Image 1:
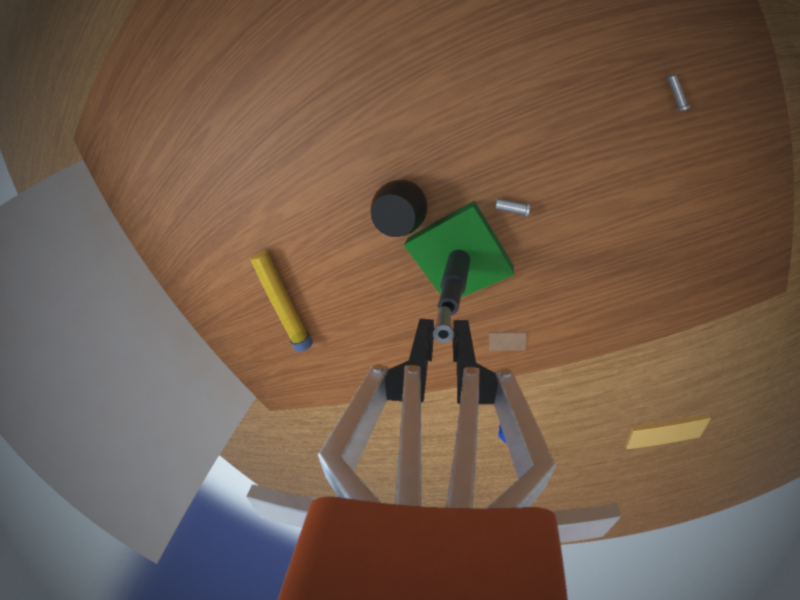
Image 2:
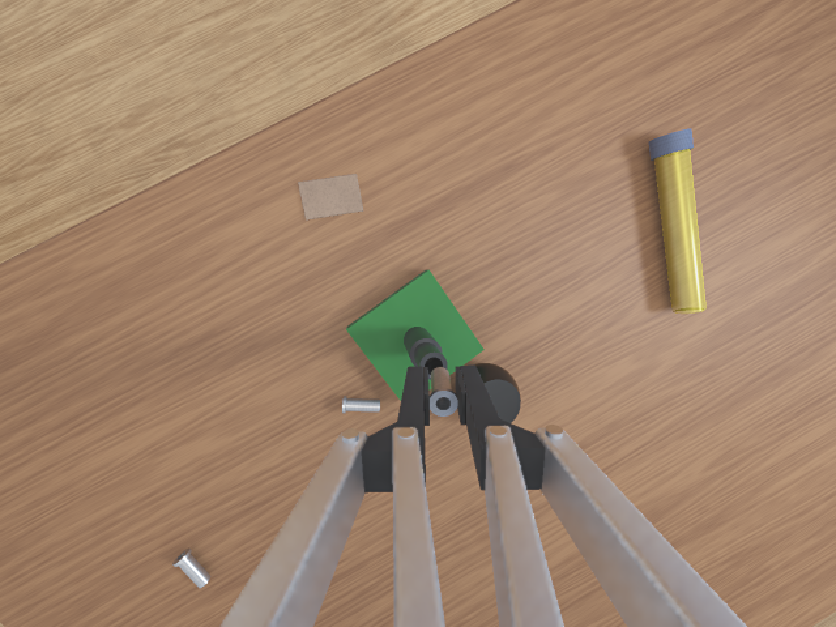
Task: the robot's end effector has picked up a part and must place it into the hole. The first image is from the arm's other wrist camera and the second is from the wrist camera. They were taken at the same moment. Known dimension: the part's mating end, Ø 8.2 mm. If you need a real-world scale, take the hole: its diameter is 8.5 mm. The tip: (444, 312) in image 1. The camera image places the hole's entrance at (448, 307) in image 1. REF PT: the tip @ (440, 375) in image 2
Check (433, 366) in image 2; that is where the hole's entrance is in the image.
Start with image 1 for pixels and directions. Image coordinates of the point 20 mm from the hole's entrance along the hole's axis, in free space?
(443, 328)
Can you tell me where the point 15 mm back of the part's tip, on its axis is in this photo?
(443, 325)
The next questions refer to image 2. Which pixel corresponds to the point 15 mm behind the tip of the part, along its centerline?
(442, 392)
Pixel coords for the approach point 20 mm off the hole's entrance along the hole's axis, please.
(442, 379)
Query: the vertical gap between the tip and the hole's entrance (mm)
8.5 mm
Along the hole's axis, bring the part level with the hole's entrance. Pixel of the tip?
(436, 370)
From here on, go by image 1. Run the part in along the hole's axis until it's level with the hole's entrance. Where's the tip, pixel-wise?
(446, 304)
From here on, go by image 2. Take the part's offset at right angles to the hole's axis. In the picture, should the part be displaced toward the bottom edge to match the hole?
No
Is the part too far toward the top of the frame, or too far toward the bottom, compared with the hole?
Too far toward the bottom
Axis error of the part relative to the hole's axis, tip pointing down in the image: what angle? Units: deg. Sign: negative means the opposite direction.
-9.3
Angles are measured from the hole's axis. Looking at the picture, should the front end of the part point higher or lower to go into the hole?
lower
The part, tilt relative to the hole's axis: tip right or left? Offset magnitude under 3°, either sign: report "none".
right
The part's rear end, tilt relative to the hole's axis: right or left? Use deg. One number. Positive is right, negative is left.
-7.4
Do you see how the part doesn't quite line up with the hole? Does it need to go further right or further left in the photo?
It needs to go further left.
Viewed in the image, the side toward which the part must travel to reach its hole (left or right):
Left
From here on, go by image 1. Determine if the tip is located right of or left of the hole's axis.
left
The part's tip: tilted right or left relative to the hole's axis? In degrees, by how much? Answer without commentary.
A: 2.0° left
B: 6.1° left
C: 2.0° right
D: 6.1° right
B
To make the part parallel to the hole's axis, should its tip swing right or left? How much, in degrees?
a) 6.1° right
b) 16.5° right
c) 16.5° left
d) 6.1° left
a
